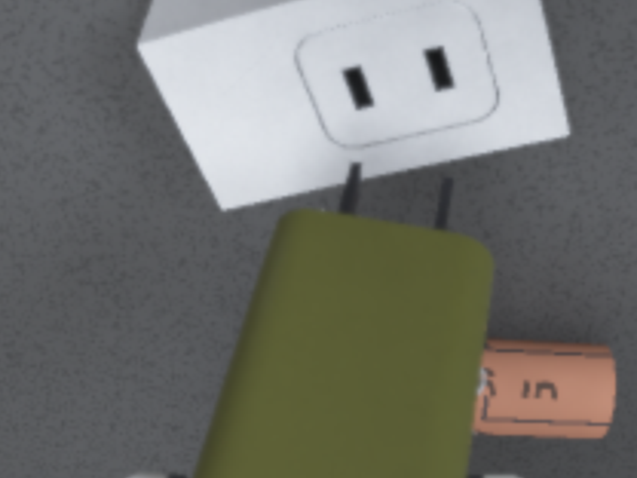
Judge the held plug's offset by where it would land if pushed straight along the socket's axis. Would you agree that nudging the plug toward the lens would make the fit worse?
No

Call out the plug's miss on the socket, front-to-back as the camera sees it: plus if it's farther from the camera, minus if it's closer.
+4.3 mm

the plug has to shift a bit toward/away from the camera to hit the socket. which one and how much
toward, 4.3 mm

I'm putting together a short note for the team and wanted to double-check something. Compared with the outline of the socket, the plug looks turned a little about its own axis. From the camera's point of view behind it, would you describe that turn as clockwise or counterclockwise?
Clockwise

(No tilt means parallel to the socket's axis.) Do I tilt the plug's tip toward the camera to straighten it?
No.

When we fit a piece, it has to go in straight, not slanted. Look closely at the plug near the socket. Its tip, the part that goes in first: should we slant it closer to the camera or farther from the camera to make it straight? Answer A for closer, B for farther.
B

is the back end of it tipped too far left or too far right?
left
